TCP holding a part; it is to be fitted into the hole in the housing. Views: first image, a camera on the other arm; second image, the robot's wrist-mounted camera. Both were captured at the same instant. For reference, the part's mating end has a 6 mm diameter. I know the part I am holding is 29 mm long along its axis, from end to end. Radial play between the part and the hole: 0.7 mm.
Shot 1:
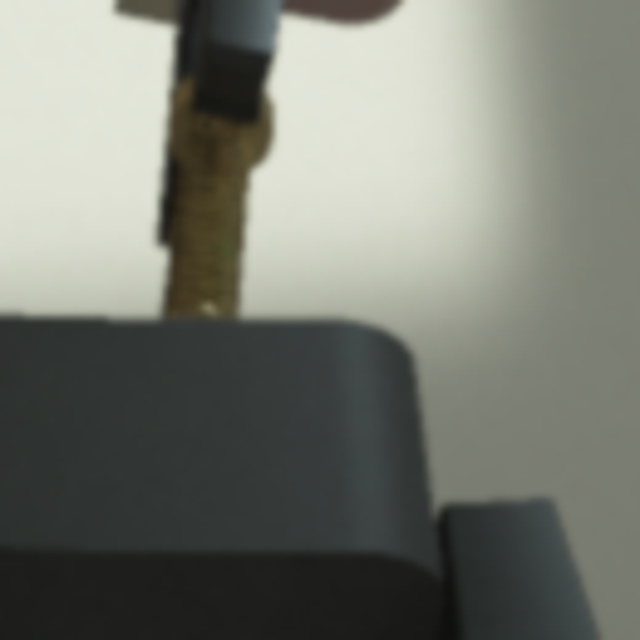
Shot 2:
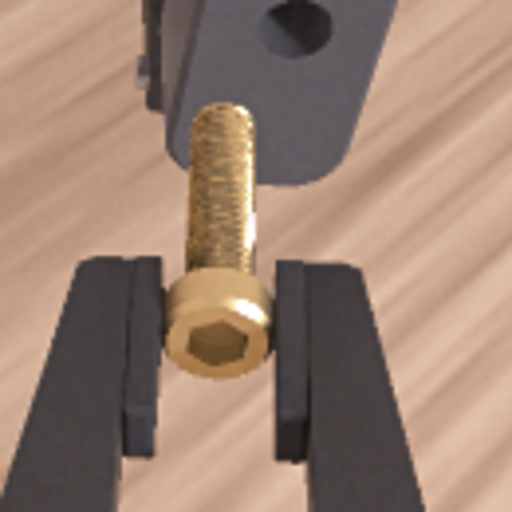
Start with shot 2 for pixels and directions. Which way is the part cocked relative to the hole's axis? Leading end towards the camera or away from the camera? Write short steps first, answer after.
Leading end at (223, 127)
20 mm back along its center line: (219, 272)
If it were straight, that would be at (236, 288)
The difference has a component of 16.7 px towards the camera
At about 7.96 px/mm, that's 16.7 / 7.96 = 2.1 mm
Its back end leans asin(2.1 / 20) = 6° that way, so its leading end points away from the camera
=> Away
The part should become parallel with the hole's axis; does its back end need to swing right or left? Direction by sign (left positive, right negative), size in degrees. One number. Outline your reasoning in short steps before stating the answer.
Leading end at (223, 127)
20 mm back along its center line: (219, 272)
If it were straight, that would be at (236, 288)
The difference has a component of 14.6 px left
At about 11.89 px/mm, that's 14.6 / 11.89 = 1.2 mm
Its back end leans asin(1.2 / 20) = 3° that way, so its leading end points right
=> -3
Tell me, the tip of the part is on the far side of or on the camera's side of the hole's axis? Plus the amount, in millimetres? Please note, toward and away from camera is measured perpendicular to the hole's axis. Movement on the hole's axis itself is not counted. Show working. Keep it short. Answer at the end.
Shot 2: leading end at (223, 127), hole at (295, 29)
Shot 1: leading end at (196, 336), hole at (251, 396)
Let g be the gap along the axis, d the offset away from shot 2's camera, and s the offset to the right in shot 2
s ≈ -7.7 mm
In shot 2 it looks 8.1 mm out along the axis: 0.65 g + 0.76 d + 0.03 s = 8.1
In shot 1 it looks -3.8 mm across the axis (right is positive): -0.94 d + 0.34 s = -3.8
Solving: g = 11.3 mm, d = 1.3 mm
=> 1.3 mm to the far side
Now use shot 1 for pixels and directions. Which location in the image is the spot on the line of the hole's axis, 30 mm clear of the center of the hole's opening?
(241, 102)
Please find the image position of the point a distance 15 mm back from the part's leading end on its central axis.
(211, 208)
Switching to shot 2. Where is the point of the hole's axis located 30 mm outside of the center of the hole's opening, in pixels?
(324, 258)
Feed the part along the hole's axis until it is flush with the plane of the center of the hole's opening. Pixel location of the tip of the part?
(217, 48)
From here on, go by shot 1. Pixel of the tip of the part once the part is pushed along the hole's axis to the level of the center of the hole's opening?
(197, 456)
